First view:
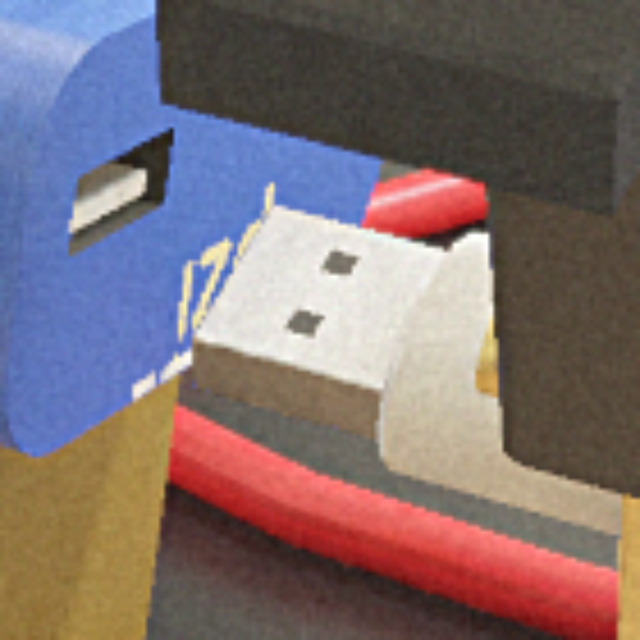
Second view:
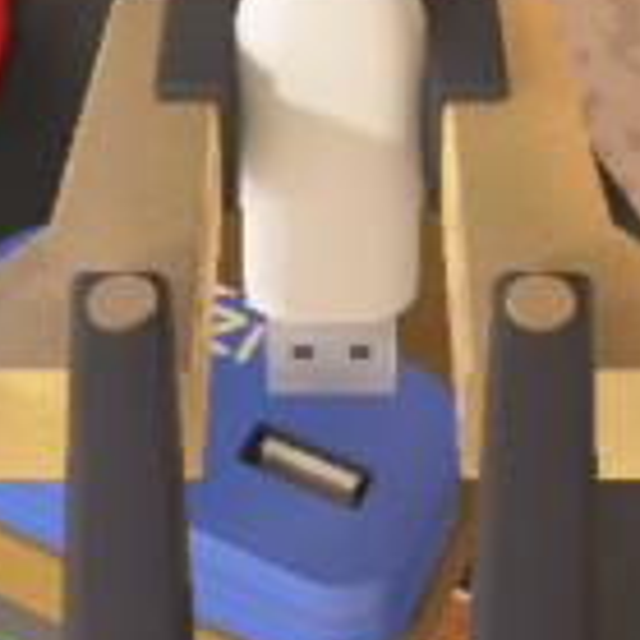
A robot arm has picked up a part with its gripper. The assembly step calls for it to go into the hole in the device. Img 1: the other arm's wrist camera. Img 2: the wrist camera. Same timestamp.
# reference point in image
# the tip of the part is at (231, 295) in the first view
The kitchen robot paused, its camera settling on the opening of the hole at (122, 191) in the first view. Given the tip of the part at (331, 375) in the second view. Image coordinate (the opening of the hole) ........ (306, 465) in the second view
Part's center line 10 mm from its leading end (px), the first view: (392, 339)
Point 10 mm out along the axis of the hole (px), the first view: (274, 233)
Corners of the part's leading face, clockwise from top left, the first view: (271, 202), (272, 257), (191, 390), (189, 336)
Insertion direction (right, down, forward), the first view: [-0.82, -0.28, 0.50]
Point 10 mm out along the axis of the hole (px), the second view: (311, 396)
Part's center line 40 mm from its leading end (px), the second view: (331, 38)
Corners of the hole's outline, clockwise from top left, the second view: (258, 418), (378, 471), (355, 513), (234, 458)
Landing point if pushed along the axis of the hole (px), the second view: (326, 429)
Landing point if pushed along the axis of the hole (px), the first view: (113, 262)
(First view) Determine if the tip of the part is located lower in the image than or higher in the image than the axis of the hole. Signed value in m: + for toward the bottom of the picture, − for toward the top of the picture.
0.004
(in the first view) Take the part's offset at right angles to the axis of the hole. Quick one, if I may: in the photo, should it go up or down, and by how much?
Up, 4 mm
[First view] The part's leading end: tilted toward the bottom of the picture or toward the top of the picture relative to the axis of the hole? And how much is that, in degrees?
Down, 1°
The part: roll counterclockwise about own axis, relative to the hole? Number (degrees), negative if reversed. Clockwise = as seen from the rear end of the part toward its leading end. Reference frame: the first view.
25
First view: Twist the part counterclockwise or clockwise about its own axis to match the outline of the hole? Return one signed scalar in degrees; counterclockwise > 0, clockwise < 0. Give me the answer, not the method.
-25
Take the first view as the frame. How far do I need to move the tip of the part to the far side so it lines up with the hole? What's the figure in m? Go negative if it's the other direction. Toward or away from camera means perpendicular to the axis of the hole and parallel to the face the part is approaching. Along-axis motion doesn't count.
-0.002
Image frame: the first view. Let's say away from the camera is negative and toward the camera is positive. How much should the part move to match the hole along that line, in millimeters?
+2 mm
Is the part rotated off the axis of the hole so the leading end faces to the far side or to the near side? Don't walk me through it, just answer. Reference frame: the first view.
Near side
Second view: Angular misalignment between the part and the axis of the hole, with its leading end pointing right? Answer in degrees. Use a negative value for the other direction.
4
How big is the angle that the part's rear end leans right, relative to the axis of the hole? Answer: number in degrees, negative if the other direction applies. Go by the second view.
-4
